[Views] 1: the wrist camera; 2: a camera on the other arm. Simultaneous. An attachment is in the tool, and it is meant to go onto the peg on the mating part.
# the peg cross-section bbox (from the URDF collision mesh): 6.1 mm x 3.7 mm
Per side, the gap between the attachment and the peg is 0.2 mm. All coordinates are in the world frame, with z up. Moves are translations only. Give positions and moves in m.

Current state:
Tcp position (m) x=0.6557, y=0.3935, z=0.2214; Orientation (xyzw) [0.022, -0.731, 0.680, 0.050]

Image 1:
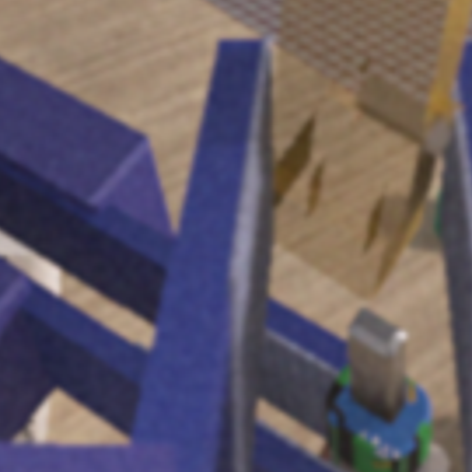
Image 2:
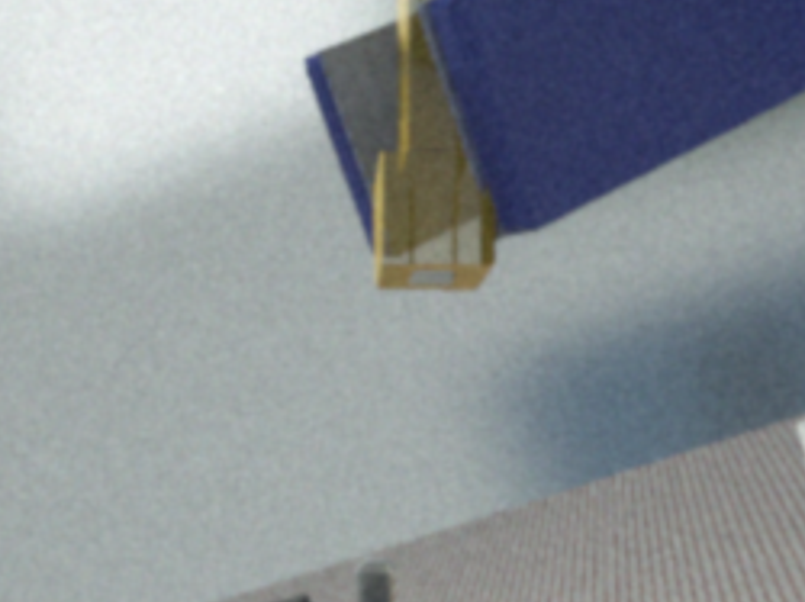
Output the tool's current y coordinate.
0.3935 m
